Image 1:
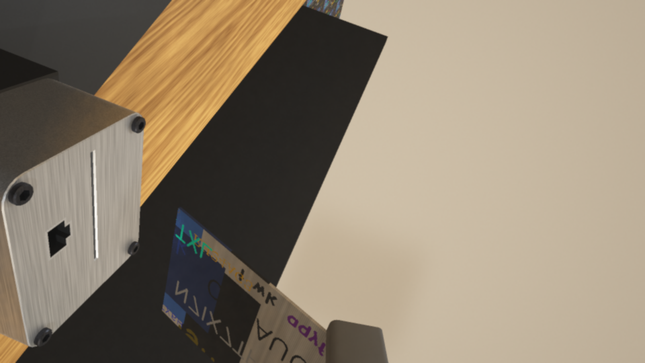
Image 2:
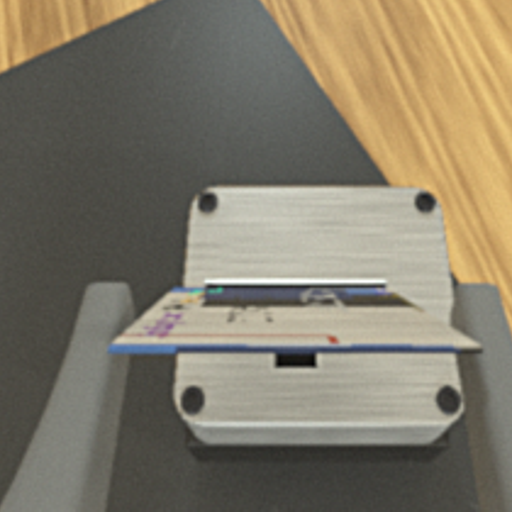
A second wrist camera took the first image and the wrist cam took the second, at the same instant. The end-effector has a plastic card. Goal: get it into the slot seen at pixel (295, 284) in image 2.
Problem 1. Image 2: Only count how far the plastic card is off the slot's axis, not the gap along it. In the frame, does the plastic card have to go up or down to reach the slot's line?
It has to go up in the frame.
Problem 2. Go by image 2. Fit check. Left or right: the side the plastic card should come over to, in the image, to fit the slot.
Right
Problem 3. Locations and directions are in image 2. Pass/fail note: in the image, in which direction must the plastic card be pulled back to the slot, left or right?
Right
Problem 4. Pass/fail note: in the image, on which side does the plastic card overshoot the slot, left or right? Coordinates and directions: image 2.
Left
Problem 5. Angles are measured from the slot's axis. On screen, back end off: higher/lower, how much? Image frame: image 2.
Lower, 20°
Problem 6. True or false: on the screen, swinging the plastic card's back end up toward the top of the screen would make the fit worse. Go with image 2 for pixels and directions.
False
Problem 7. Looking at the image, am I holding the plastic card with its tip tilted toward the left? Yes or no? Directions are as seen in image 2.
Yes
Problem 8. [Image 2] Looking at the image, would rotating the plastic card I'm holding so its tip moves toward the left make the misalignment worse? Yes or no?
Yes
